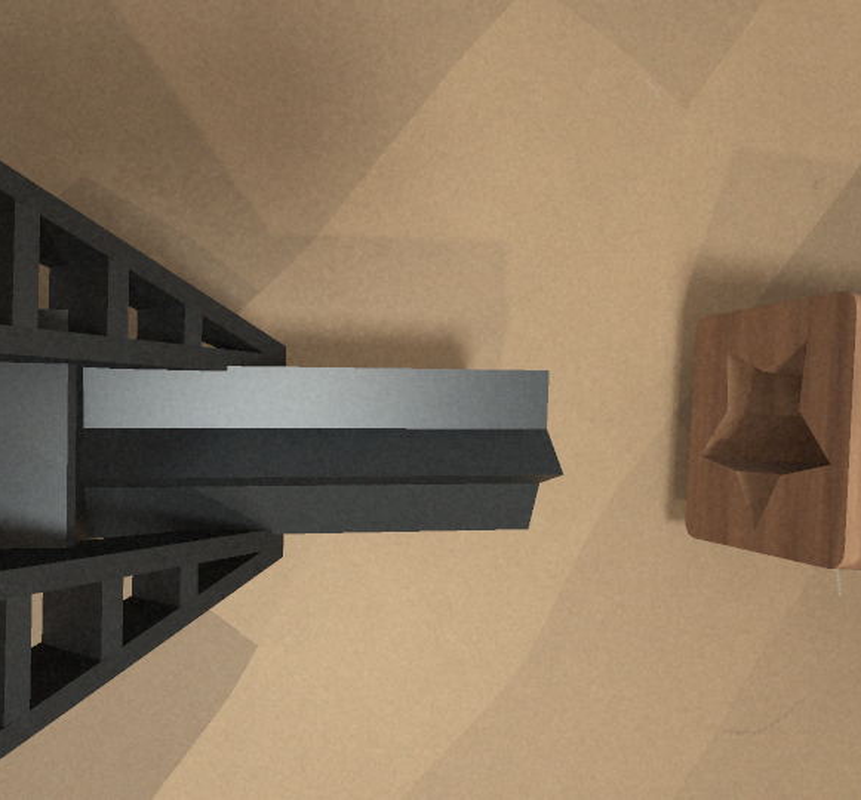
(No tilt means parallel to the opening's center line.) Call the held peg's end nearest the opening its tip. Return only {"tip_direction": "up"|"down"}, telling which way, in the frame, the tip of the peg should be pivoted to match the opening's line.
{"tip_direction": "down"}

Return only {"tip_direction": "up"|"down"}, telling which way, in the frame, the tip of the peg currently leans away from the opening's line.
{"tip_direction": "up"}

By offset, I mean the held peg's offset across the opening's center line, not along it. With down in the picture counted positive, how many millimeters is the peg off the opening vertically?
5.4 mm
